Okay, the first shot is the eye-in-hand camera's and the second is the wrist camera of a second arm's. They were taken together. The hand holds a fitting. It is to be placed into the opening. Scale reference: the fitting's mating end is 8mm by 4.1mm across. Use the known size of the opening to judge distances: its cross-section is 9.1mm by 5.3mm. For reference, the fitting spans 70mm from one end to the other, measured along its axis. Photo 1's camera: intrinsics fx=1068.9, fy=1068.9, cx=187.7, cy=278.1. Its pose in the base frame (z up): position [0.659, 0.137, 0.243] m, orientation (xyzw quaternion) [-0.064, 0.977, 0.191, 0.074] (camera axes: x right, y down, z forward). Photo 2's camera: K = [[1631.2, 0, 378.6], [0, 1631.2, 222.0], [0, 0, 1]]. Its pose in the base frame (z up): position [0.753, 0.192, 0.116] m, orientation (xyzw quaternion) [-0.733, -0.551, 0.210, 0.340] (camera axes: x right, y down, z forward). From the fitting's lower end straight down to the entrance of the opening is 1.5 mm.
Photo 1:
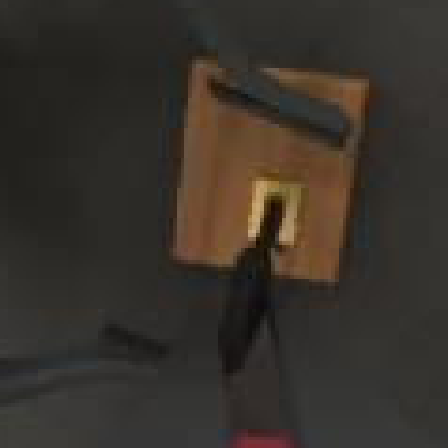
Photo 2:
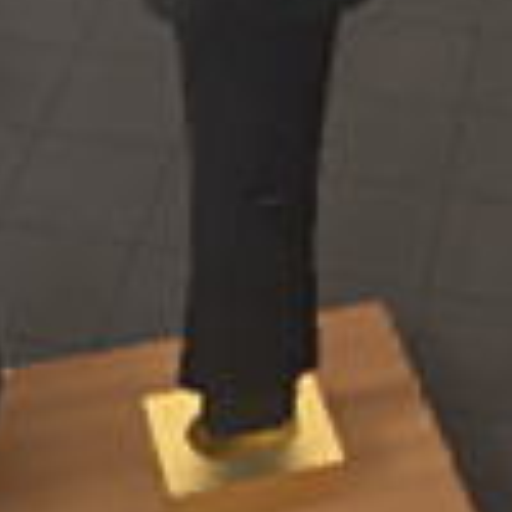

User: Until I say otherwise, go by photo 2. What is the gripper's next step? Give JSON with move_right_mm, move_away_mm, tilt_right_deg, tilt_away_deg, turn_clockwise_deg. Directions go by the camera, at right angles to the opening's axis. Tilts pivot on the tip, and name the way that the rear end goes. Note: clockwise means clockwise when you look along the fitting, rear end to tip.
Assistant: {"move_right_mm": -0.4, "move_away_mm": -0.1, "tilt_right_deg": 0, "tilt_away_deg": 0, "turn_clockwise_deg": 0}
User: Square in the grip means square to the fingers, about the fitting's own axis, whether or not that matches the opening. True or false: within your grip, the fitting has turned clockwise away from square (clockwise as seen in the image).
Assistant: True
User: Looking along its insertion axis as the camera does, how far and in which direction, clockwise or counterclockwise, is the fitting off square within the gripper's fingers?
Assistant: It's 7° clockwise off square in the fingers.
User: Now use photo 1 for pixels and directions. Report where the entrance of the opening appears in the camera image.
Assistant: (274, 211)
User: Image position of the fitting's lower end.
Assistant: (273, 215)
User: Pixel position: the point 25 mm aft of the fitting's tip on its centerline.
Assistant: (261, 253)
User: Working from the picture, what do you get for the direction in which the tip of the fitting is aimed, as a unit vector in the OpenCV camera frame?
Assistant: [0.17, -0.37, 0.91]
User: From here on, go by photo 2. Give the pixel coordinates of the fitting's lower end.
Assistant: (248, 416)
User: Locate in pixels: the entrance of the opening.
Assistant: (242, 428)
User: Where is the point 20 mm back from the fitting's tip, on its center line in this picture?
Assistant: (253, 236)
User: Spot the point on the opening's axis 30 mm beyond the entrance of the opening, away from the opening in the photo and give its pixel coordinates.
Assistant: (247, 147)
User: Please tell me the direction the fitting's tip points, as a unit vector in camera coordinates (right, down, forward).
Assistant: [-0.07, 0.73, 0.68]
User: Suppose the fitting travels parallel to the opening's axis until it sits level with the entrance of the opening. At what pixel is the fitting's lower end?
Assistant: (248, 427)
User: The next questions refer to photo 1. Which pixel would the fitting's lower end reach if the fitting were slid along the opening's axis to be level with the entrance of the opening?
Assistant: (274, 213)
